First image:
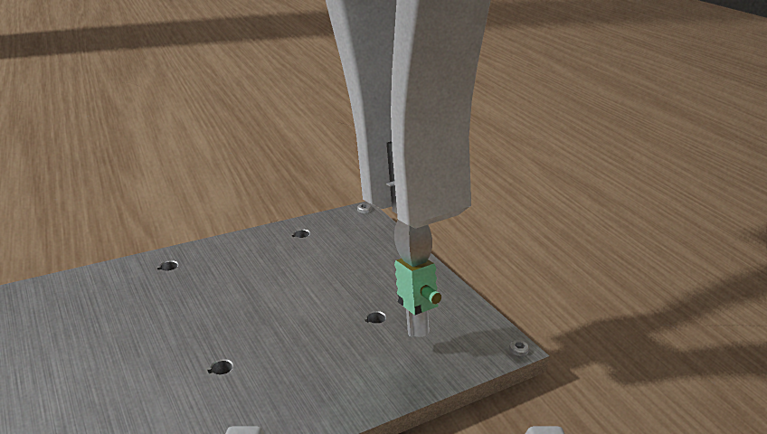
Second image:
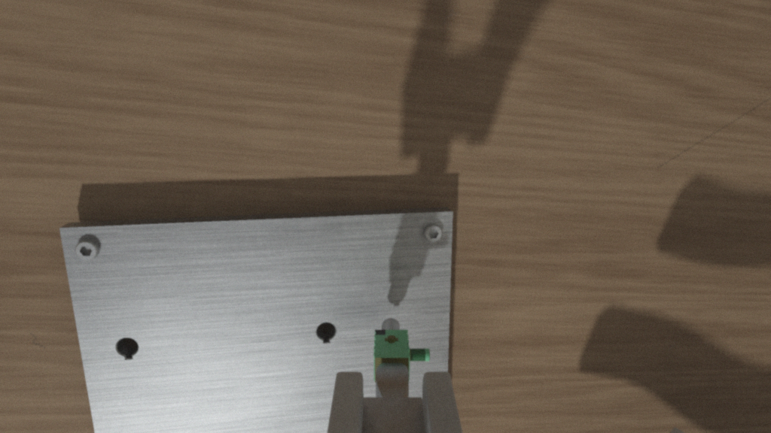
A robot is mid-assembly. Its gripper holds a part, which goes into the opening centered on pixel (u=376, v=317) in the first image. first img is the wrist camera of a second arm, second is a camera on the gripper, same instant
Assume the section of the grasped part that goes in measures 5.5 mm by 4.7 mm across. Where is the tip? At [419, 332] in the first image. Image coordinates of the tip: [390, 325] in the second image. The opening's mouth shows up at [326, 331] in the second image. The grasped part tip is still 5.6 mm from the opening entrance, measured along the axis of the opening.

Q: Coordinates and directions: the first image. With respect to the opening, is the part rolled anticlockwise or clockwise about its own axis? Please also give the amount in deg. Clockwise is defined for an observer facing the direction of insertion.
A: 0.0°

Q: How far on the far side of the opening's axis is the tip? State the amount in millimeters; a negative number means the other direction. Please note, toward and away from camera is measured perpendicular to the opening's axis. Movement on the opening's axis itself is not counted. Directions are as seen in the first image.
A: -12

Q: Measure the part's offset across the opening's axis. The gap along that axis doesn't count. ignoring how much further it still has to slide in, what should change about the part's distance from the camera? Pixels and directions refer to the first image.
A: make it farther

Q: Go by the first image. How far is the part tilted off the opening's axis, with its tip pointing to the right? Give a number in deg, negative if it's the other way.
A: 7.4

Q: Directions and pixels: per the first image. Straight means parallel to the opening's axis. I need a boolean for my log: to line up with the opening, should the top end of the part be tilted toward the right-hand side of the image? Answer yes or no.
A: yes

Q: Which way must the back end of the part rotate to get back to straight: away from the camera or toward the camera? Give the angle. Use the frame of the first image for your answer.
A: Toward the camera, 6.4°
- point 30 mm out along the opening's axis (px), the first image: [380, 221]
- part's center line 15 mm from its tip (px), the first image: [416, 279]
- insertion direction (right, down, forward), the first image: [-0.04, 0.87, 0.49]
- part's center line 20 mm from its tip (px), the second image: [391, 370]
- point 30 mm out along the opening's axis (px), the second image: [333, 397]
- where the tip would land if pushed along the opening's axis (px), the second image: [387, 316]
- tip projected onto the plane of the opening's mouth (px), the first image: [418, 349]

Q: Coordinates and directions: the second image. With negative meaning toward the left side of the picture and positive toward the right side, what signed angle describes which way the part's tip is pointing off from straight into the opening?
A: +9.8°

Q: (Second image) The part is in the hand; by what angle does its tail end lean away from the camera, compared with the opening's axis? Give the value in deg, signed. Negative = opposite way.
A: 0.8
